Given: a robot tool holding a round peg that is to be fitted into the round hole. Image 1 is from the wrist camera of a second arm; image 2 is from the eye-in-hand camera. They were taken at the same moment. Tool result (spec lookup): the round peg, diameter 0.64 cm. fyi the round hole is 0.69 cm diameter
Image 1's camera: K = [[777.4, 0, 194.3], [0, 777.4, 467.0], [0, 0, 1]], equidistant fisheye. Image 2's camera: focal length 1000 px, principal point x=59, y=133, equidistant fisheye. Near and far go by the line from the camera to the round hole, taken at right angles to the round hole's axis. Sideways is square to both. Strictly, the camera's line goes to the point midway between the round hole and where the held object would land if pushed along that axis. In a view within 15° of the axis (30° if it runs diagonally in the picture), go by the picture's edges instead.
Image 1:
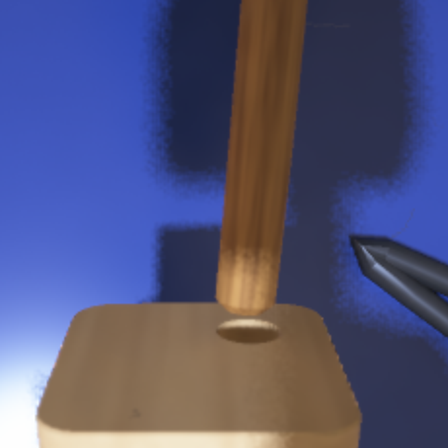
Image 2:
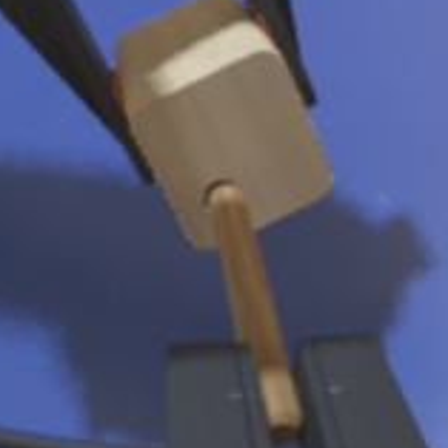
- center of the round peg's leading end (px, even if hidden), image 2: x=225, y=197
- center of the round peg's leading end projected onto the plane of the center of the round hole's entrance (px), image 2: x=222, y=190
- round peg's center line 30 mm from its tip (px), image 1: x=272, y=27
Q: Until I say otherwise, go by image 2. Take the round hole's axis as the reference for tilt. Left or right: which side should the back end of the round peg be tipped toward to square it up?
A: Right
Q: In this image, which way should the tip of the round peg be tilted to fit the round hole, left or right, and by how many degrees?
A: Left, 4.0 degrees
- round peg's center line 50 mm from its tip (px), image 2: x=269, y=381
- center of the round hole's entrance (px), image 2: x=222, y=197
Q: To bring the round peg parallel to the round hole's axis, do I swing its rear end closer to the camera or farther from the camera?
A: closer
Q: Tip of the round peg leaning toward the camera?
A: Yes
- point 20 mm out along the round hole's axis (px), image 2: x=243, y=251
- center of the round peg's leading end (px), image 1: x=244, y=309
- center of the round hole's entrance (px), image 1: x=249, y=331
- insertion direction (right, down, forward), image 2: [-0.03, -0.39, 0.92]
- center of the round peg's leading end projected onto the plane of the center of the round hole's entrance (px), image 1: x=243, y=335
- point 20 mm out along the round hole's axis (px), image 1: x=253, y=151
